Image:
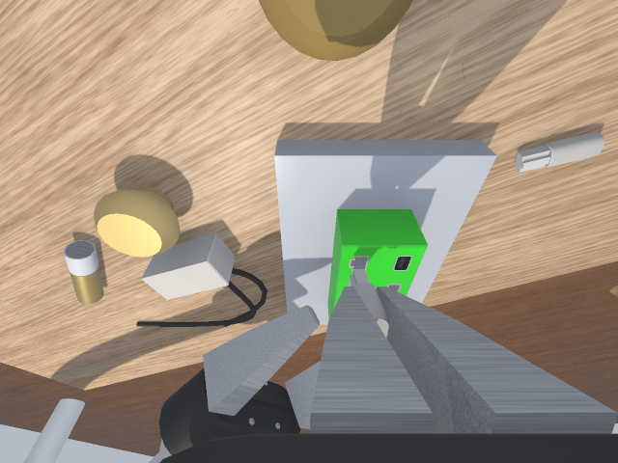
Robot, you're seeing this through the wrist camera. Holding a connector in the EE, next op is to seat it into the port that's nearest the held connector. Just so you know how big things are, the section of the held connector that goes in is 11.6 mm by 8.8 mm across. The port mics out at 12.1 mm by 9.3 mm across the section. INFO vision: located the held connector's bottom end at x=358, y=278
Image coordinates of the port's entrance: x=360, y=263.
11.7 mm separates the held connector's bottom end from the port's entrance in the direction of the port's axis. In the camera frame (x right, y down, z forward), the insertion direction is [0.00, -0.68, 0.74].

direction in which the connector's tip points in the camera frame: [0.00, -0.38, 0.92]
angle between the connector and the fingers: 10°
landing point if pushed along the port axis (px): x=355, y=263
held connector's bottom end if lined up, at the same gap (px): x=363, y=278
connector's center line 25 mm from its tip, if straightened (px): x=364, y=316
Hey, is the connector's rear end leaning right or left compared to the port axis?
right
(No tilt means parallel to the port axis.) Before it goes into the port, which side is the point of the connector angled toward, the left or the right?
It's angled toward the left.
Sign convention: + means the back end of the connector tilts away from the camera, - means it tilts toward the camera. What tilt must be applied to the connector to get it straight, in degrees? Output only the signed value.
+19
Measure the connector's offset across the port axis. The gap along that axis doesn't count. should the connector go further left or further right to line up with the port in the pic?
further right
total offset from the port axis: 3 mm
